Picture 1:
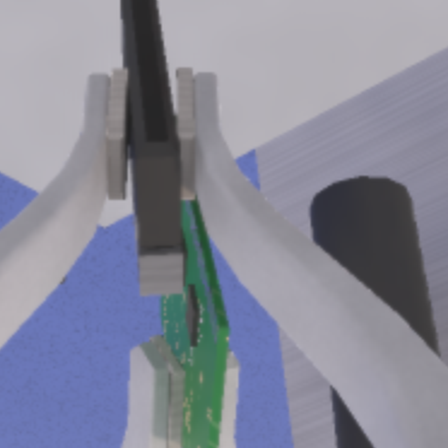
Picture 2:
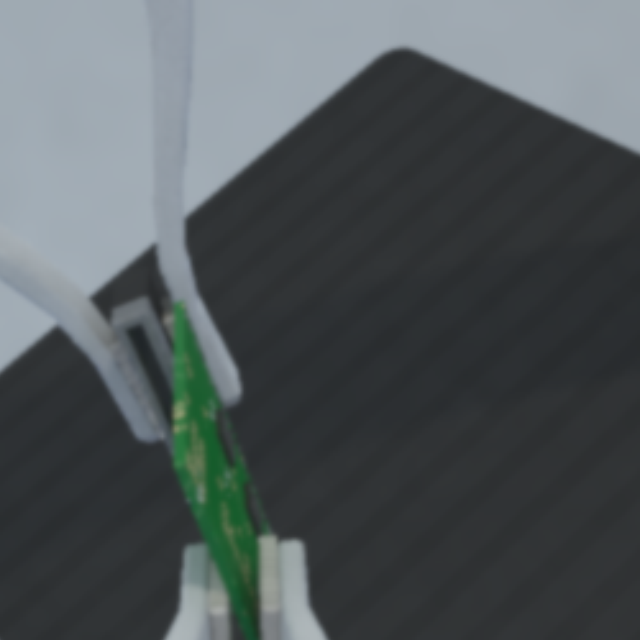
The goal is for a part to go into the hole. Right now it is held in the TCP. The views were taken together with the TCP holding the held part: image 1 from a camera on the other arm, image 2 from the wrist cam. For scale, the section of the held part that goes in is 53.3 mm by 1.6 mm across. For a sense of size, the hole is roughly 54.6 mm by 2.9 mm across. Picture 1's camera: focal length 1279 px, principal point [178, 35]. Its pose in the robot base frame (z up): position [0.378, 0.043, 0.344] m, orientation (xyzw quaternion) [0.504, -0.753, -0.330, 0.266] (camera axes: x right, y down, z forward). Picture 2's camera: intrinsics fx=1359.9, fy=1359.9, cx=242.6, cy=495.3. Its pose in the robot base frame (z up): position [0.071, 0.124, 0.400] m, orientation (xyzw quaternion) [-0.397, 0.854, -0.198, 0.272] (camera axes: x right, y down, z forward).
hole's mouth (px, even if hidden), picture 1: [149, 185]
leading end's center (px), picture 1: [197, 208]
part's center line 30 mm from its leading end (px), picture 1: [187, 348]
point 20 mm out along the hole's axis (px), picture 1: [152, 287]
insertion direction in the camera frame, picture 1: [-0.01, -0.90, -0.43]
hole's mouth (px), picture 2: [198, 470]
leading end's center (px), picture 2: [232, 443]
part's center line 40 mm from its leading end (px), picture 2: [243, 595]
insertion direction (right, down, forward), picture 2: [-0.07, -0.46, 0.89]
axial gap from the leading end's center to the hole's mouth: 3 mm
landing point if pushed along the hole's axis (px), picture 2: [231, 437]
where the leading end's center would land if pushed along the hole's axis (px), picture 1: [197, 195]

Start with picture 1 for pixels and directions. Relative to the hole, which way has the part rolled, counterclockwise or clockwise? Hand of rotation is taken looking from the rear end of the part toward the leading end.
clockwise

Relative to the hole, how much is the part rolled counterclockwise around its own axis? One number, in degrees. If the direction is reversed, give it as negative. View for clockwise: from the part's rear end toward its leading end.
-3

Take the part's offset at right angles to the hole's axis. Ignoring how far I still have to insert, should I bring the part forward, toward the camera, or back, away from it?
I should bring it back.

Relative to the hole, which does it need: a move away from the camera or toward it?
away

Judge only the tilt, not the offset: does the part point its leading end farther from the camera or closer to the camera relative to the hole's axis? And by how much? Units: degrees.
closer, 5 degrees

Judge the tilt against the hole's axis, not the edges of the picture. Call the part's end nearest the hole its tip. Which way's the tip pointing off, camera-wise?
Toward the camera.

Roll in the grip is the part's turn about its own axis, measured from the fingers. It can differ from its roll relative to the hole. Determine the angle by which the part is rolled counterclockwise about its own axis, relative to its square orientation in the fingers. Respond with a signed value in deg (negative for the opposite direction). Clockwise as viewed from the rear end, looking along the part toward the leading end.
15

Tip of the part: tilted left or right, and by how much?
Right by 4°

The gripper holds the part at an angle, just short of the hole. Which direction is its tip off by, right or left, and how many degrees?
Right, 4 degrees

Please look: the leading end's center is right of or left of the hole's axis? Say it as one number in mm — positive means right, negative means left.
8
